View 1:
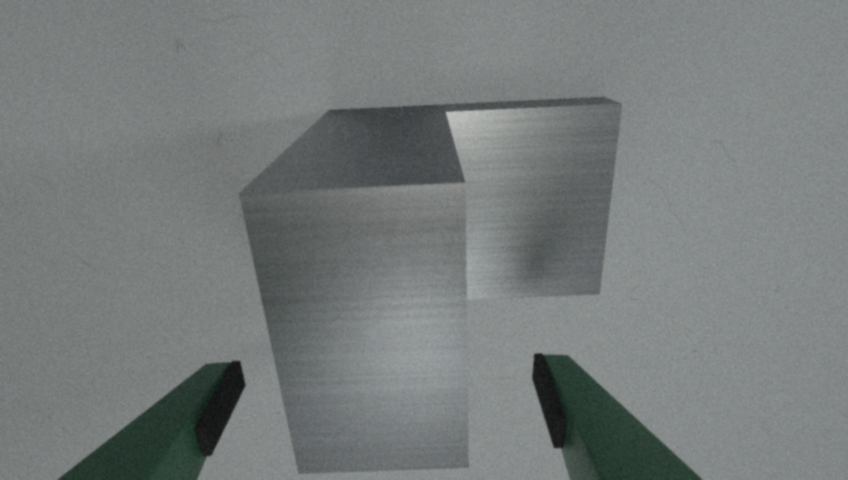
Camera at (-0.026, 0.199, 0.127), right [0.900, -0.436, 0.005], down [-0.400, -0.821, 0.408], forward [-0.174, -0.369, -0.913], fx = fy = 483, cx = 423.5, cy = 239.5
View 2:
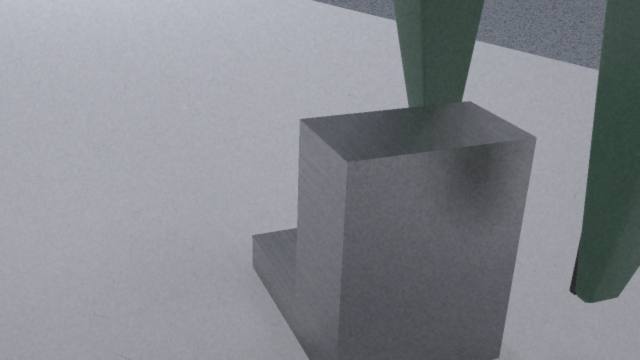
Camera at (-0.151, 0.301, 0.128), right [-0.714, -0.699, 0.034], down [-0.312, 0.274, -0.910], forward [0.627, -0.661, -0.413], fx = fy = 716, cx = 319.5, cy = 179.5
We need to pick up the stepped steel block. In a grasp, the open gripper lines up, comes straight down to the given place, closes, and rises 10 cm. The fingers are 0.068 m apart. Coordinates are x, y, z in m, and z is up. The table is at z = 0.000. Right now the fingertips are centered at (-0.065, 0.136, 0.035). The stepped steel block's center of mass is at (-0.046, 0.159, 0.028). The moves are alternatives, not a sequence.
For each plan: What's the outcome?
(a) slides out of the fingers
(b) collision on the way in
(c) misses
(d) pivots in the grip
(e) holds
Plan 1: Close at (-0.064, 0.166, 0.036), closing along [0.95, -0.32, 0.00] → e
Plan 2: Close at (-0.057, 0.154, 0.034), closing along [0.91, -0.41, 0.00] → e
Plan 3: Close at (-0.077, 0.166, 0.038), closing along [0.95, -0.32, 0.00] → b
